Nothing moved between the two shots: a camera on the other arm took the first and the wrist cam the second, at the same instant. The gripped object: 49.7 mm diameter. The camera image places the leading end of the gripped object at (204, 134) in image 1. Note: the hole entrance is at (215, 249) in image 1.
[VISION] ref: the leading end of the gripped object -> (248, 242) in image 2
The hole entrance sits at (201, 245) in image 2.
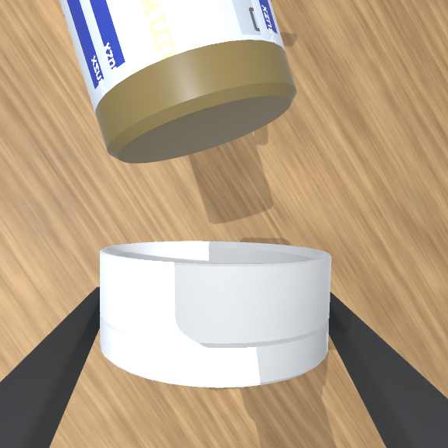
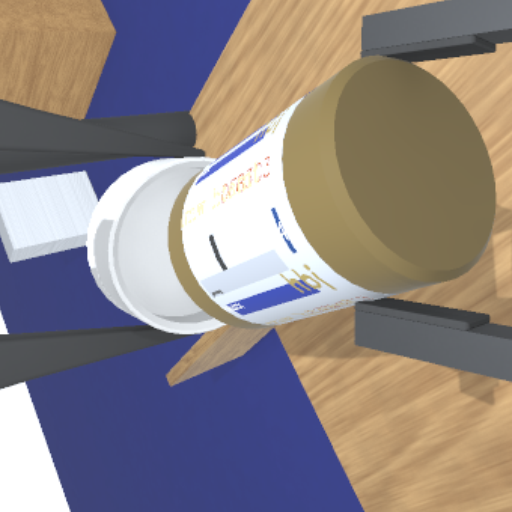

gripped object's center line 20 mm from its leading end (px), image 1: (181, 58)
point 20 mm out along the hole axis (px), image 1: (217, 171)
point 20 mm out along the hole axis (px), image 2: (229, 251)
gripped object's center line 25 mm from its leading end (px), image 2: (295, 221)
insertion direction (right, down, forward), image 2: [-0.65, -0.01, 0.76]
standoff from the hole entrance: 0.0296 m
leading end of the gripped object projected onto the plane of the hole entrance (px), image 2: (205, 234)
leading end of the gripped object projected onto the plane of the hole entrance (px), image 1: (202, 248)
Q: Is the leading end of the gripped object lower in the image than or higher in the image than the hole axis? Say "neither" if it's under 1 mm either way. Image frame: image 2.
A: higher
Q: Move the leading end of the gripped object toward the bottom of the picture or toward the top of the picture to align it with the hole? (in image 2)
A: down
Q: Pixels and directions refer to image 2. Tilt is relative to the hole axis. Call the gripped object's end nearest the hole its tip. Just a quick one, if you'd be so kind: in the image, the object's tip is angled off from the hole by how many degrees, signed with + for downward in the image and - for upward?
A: +18°
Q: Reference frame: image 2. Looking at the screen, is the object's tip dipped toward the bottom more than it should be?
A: Yes
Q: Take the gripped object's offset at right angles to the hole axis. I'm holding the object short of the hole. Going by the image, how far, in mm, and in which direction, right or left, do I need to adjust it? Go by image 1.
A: 3.4 mm, right
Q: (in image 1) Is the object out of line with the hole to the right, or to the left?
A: left
